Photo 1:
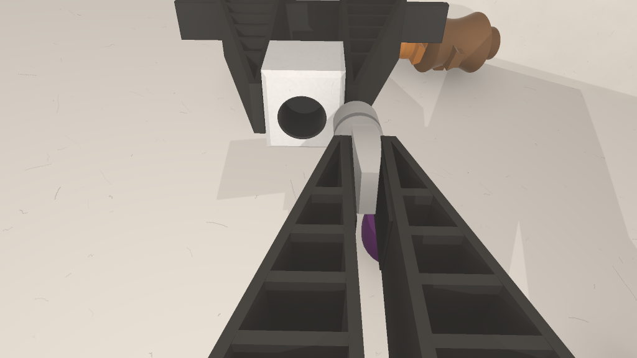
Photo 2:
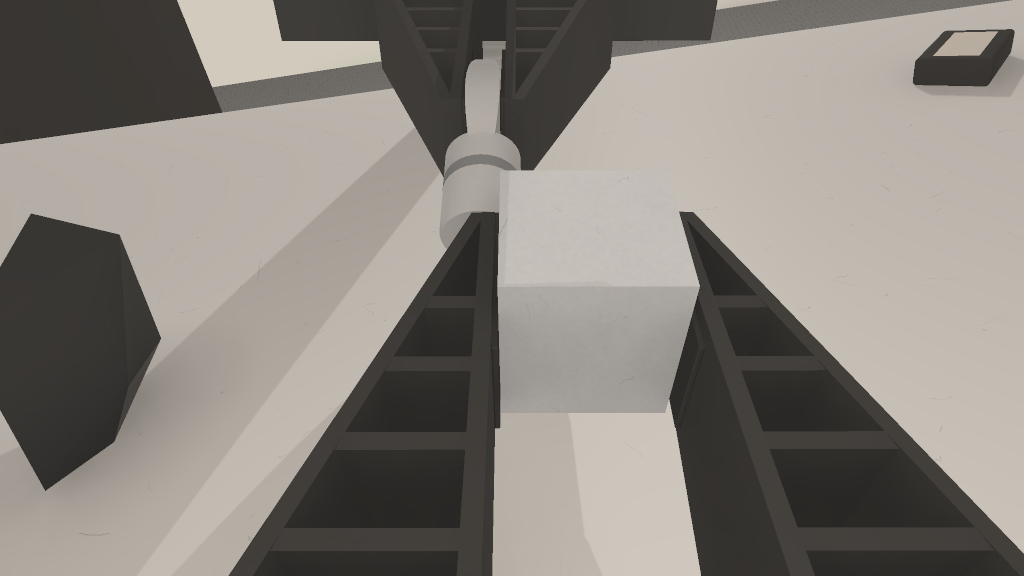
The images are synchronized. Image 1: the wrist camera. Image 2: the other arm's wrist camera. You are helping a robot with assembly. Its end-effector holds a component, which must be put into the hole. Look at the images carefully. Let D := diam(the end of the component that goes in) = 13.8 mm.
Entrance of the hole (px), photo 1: [302, 118]
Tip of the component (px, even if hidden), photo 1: [355, 121]
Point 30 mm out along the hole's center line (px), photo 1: [296, 177]
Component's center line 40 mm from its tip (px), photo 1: [367, 188]
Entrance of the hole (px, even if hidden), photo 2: [579, 240]
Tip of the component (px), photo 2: [480, 237]
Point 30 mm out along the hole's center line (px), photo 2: [569, 141]
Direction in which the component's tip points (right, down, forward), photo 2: [0.00, 0.80, -0.60]
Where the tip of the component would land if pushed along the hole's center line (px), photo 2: [480, 242]
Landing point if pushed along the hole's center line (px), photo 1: [355, 119]
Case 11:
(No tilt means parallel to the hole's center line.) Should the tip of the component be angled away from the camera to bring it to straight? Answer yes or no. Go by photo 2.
no
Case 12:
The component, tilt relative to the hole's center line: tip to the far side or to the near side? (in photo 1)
Far side
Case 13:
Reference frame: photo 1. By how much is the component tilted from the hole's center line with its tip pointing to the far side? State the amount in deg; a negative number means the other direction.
8
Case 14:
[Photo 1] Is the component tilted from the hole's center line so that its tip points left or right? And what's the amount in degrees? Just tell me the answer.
Left, 1 deg
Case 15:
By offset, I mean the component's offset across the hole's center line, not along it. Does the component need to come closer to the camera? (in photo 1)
Yes.
